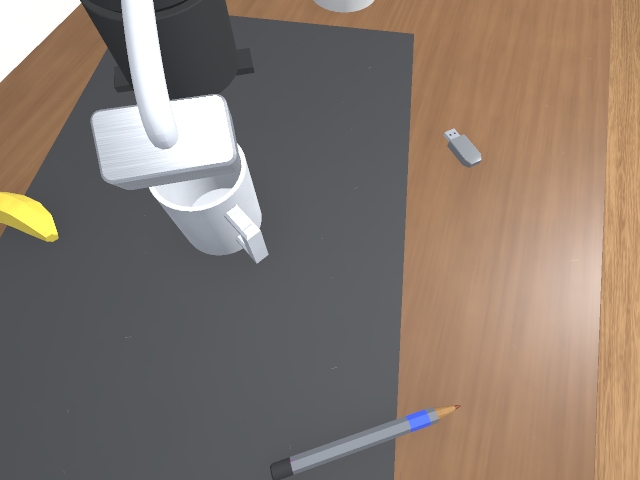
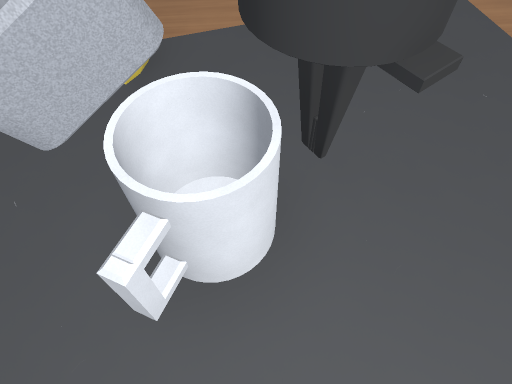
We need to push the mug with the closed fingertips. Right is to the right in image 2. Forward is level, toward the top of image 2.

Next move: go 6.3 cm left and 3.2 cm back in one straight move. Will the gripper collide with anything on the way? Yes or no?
Yes
